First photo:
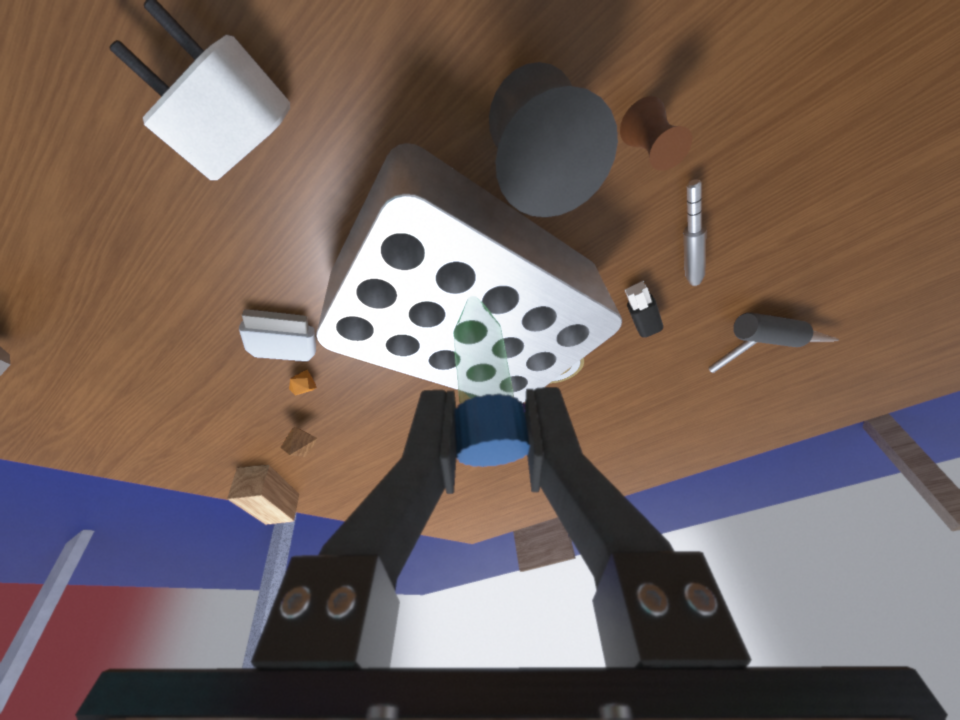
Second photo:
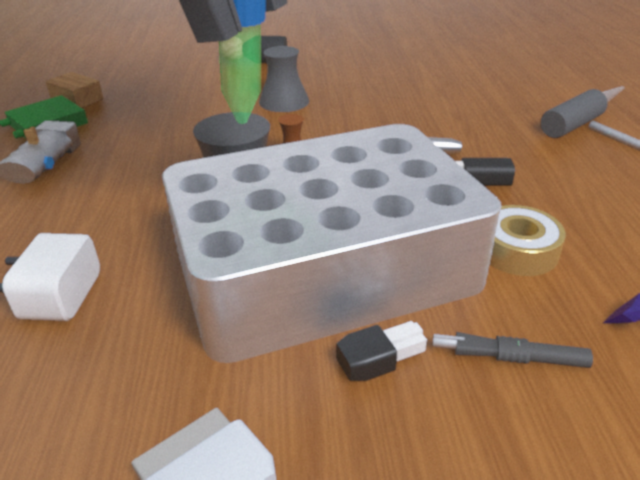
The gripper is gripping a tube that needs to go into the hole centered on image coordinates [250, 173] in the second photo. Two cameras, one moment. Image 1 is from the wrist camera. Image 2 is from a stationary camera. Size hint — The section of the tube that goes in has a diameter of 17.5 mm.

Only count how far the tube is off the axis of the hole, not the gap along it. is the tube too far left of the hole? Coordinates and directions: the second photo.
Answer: yes
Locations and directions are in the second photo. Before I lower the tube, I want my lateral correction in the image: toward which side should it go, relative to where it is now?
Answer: The right.
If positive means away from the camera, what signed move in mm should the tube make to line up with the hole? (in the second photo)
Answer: -8.8 mm
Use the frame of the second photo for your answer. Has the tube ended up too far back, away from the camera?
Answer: Yes
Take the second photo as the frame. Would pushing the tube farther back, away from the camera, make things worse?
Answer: Yes
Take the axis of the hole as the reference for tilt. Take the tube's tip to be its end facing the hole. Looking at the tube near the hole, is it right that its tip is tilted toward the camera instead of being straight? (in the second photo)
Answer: No
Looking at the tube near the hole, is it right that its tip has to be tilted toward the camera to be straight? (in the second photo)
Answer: Yes
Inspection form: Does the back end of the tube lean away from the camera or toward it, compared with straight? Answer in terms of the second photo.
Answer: The back end leans 3° toward the camera.
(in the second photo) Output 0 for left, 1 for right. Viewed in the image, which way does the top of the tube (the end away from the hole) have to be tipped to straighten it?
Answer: 0
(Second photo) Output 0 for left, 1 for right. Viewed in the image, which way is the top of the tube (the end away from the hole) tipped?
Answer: 1
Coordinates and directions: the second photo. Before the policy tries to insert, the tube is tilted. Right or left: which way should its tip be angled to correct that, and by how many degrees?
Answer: Right, 4 degrees
